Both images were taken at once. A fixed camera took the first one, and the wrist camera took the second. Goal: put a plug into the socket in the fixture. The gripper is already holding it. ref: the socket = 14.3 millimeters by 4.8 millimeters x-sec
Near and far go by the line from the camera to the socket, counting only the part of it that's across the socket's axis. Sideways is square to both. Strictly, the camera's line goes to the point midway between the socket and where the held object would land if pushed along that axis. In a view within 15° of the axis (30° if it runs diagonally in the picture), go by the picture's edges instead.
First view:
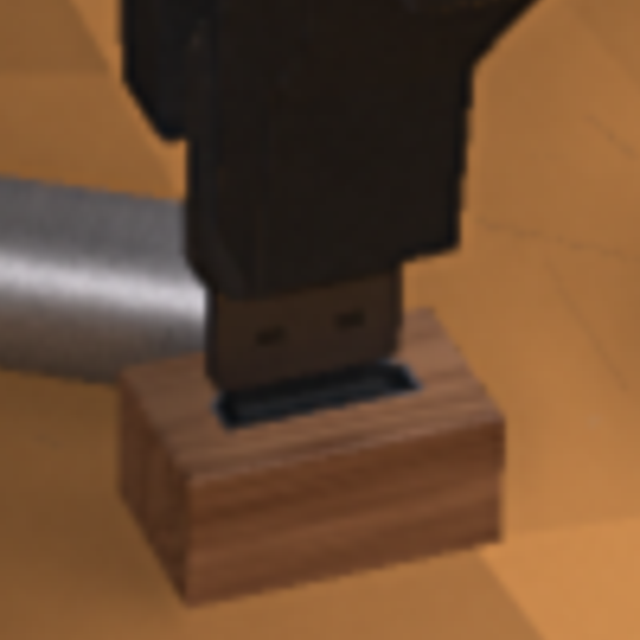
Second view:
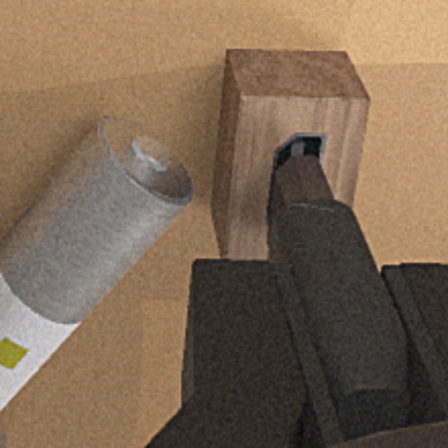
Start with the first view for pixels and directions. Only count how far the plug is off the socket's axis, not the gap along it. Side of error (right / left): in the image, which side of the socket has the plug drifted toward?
Left
